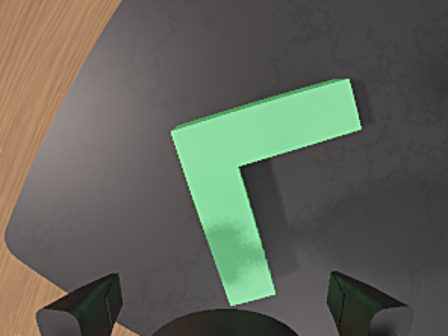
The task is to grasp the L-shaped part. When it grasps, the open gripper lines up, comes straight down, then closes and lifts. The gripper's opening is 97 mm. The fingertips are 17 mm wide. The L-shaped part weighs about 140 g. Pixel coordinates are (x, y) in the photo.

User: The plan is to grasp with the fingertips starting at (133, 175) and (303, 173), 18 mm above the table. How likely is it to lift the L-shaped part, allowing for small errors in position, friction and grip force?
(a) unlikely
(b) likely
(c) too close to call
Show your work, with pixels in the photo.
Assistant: Way in: clear.
The fingers overlap it by 13 mm from their tips.
Width at the pads: 38 mm
Once gripped, the pads press on it about 15° from head-on.
Weight: about 140 g
Center of mass: (250, 176), 21 mm horizontally from the middle of where it's gripped
The pads can hold that.
Answer: b
